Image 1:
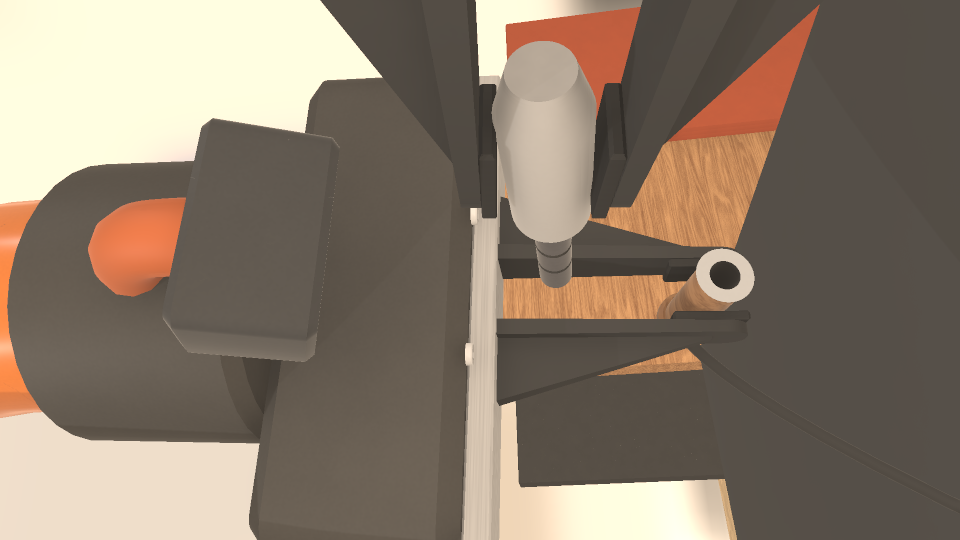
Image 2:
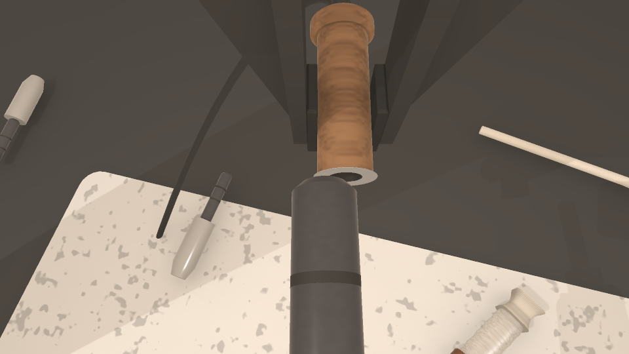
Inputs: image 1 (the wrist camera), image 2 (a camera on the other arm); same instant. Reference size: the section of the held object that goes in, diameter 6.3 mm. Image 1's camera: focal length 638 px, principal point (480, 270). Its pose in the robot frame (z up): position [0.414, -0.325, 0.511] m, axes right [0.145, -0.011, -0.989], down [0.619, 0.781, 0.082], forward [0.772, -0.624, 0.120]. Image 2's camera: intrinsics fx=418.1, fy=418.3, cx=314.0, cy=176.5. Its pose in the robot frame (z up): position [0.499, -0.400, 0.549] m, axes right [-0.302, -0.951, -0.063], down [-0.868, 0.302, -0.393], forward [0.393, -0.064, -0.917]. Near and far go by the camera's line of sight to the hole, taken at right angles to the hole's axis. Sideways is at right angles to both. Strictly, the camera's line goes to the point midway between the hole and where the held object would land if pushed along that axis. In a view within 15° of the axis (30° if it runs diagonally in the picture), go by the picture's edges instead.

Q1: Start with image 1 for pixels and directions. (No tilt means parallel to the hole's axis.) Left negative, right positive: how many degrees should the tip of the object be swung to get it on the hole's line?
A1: -5°

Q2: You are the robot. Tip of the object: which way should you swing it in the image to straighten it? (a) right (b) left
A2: b

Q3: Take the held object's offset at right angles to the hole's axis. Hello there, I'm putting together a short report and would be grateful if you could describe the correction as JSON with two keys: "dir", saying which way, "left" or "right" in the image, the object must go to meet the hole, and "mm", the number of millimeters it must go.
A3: {"dir": "right", "mm": 29.3}

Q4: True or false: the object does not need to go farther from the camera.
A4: False

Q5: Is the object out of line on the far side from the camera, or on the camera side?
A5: On the camera side, 24.0 mm.
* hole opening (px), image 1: (725, 275)
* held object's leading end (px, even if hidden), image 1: (555, 274)
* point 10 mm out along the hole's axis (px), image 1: (741, 258)
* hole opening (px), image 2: (345, 177)
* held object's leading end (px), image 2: (324, 184)
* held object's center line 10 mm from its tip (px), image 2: (325, 288)
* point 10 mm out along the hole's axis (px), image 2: (346, 228)
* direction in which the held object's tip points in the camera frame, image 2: [-0.01, -0.92, 0.39]
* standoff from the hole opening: 12.1 mm
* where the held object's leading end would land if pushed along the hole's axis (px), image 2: (323, 75)
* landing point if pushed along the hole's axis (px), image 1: (551, 294)

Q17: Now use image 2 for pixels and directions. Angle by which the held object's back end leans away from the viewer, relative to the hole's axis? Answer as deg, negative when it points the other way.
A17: -6

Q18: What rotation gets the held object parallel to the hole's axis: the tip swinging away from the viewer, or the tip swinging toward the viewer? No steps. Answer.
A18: toward
